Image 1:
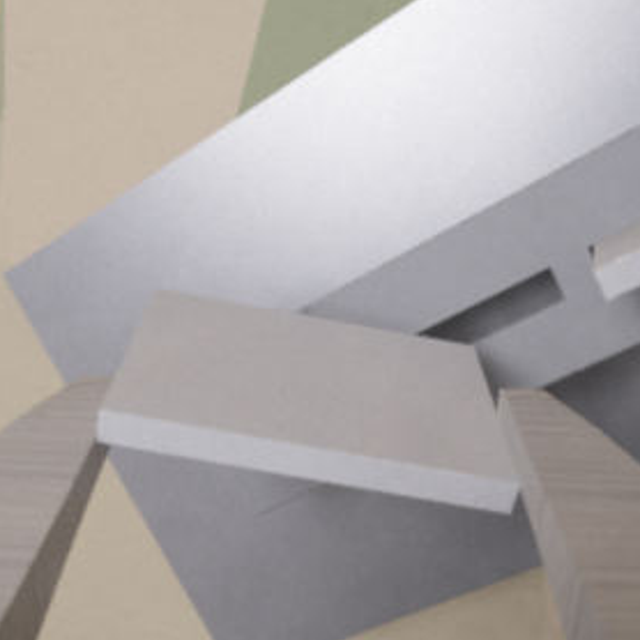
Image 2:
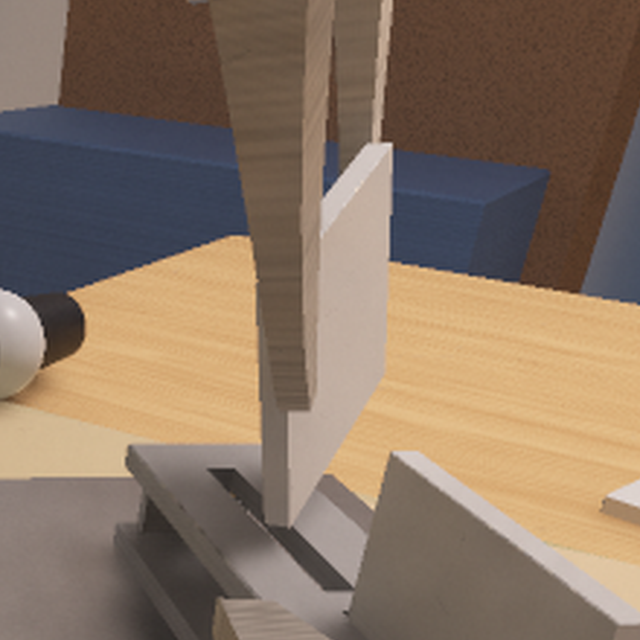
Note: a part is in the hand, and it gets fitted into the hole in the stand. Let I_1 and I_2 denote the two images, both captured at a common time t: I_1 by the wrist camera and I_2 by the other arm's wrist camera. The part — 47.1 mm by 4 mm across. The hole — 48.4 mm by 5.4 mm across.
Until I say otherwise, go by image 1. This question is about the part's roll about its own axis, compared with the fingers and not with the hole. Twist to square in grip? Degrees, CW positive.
-9°
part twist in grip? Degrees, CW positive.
+9°
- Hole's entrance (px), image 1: (411, 355)
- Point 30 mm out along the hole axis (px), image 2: (314, 340)
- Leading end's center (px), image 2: (328, 445)
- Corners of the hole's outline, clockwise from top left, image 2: (205, 468), (234, 467), (358, 591), (323, 592)
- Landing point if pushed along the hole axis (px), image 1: (331, 317)
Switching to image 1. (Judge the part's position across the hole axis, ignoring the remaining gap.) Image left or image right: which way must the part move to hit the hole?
Image right
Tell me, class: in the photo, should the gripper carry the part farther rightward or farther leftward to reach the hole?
It should carry it farther rightward.
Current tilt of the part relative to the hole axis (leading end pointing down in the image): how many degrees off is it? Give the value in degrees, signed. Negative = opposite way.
-10
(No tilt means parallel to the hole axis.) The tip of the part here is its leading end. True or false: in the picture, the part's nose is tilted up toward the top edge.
True
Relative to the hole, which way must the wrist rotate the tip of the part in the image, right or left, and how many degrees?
Right, 15 degrees
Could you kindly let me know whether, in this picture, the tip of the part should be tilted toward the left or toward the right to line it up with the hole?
The tip should be tilted toward the right.
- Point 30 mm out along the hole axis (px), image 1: (369, 405)
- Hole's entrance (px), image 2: (274, 523)
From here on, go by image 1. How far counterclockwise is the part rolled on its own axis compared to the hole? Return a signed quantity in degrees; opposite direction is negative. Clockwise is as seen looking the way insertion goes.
-42
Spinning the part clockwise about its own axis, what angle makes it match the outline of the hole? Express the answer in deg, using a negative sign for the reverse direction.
-42
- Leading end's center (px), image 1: (314, 329)
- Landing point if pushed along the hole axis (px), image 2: (315, 502)
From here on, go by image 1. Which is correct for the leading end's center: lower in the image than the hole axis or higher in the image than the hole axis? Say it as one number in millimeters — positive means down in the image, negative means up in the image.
-5.2
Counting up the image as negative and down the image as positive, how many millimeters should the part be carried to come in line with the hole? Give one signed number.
+5.2 mm
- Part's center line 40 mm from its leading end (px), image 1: (309, 462)
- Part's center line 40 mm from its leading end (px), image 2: (328, 209)
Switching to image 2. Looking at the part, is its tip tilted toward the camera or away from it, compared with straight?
away
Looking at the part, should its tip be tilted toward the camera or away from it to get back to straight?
toward
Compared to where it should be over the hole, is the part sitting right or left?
right
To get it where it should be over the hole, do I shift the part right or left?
left
